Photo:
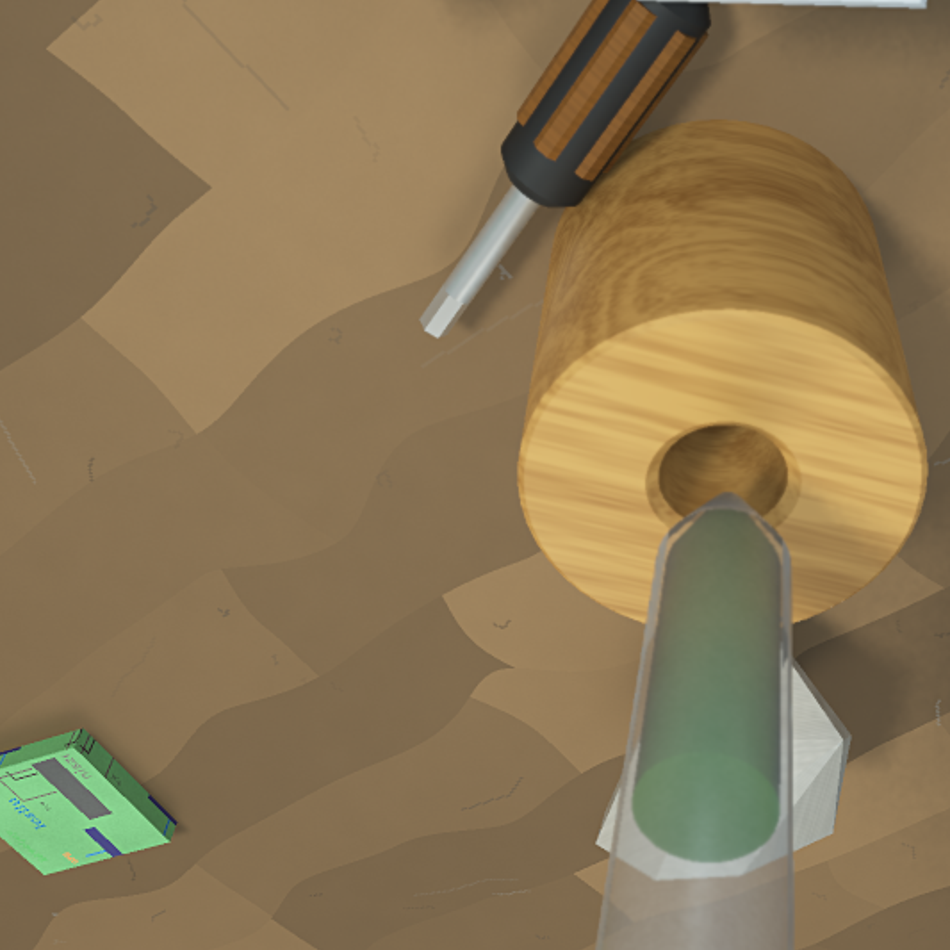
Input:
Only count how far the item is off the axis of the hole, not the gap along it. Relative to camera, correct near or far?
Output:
Near

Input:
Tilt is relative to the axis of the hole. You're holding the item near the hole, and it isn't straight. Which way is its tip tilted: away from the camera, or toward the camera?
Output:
away

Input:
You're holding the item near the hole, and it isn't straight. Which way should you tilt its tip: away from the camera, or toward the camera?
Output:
toward

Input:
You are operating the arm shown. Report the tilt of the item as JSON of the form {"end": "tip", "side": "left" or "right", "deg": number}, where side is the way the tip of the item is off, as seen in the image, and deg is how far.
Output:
{"end": "tip", "side": "right", "deg": 3.3}

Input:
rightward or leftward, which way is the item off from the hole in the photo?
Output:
rightward

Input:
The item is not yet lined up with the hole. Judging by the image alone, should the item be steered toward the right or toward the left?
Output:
Toward the left
